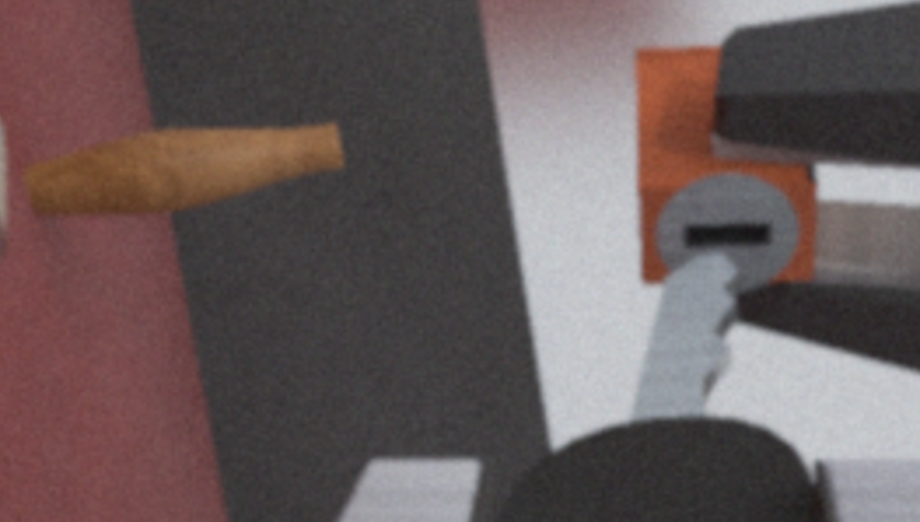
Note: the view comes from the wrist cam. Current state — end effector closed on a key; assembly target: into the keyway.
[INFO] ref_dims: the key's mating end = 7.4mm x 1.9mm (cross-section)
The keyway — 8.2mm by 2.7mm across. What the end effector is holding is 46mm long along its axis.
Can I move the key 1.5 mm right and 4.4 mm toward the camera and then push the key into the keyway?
No. That move goes the wrong way. Tilt the key's tail end 9.8 deg right, pivoting on its tip. Turn it 10.7 deg clockwise, as seen from its tail end. Shift the key 1.5 mm right and 4.4 mm away from the camera. Then guide it straight in.
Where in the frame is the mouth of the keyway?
[727, 234]
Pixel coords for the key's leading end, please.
[713, 263]
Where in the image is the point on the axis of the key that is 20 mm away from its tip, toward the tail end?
[680, 411]
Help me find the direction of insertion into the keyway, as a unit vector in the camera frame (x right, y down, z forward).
[-0.01, -0.70, 0.71]
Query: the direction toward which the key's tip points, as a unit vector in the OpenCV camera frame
[0.16, -0.70, 0.70]
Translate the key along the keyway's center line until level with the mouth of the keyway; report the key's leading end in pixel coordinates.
[708, 196]
